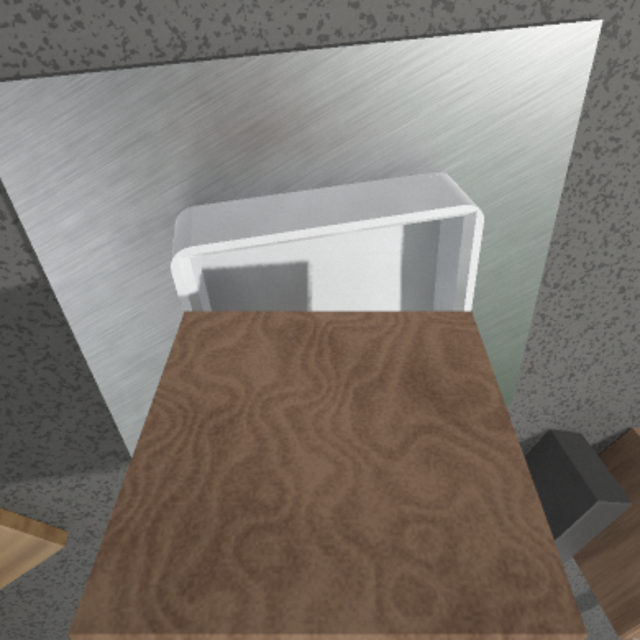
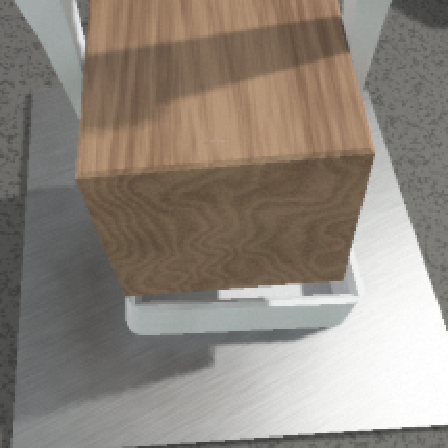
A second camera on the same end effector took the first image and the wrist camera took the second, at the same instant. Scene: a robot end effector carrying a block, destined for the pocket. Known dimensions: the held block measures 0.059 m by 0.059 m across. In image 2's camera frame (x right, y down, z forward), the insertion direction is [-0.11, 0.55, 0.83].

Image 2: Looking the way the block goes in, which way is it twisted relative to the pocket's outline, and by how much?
Clockwise, 3.1°
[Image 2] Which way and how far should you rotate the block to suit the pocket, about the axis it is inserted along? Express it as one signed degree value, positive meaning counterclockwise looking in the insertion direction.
+3.1°
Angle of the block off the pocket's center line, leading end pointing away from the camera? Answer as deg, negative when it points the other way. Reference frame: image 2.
3.7
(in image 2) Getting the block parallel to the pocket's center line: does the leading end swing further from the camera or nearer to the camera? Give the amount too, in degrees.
3.7° nearer
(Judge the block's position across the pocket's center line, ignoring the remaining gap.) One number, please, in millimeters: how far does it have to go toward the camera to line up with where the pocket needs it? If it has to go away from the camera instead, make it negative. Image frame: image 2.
-8 mm
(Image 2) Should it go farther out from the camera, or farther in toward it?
Farther out from the camera, 8 mm.
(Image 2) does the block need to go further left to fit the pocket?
no
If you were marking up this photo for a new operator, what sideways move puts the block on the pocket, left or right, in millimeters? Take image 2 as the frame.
Right, 3 mm
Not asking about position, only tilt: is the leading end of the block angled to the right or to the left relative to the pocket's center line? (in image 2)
Right
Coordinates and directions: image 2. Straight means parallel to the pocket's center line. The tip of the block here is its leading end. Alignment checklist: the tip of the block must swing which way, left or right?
left
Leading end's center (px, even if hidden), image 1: (328, 401)
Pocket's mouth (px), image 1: (339, 342)
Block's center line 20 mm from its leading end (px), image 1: (328, 480)
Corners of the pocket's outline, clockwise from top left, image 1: (189, 263), (468, 219), (446, 398), (235, 442)
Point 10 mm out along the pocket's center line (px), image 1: (348, 372)
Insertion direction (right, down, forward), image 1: [-0.20, -0.54, 0.82]
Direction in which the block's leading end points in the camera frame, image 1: [0.00, -0.56, 0.83]
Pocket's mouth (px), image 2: (235, 205)
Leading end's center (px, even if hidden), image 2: (225, 199)
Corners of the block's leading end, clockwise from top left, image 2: (131, 133), (309, 117), (339, 279), (128, 294)
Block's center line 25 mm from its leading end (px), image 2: (221, 147)
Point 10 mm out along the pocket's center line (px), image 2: (241, 187)
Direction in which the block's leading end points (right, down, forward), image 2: [0.09, 0.54, 0.84]
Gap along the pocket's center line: 12 mm
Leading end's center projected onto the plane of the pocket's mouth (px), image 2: (219, 222)
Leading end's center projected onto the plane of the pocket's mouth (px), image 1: (318, 363)
